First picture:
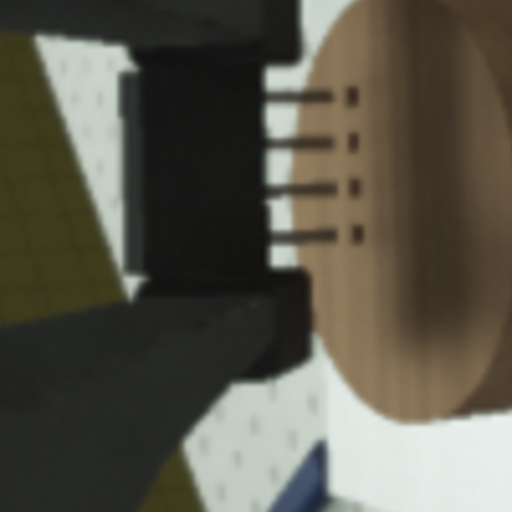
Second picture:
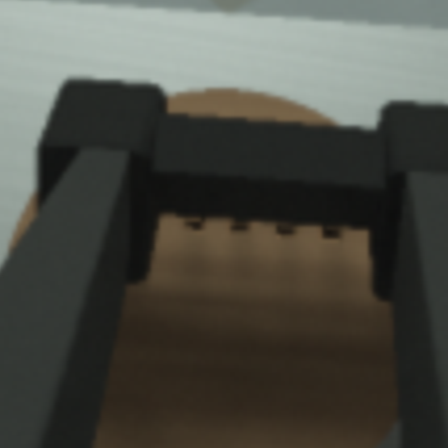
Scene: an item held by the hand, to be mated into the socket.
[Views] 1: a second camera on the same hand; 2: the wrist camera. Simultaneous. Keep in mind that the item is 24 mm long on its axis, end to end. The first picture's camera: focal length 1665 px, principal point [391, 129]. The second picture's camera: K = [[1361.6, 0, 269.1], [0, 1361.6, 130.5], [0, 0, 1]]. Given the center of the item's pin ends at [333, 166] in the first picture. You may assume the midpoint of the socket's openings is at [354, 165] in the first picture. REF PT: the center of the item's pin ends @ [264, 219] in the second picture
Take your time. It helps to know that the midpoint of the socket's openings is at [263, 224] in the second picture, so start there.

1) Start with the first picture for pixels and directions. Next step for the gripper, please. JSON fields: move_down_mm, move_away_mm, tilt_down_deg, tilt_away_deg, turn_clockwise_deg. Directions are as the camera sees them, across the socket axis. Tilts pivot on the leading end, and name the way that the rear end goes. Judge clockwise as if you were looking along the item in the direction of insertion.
{"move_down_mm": 0.0, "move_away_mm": 0.2, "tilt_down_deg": 0, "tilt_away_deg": 0, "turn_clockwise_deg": 0}
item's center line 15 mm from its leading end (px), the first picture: [208, 170]
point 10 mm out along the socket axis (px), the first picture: [273, 168]
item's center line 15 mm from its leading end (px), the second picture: [267, 178]
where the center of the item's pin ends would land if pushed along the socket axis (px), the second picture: [263, 226]
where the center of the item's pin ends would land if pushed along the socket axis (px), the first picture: [354, 165]
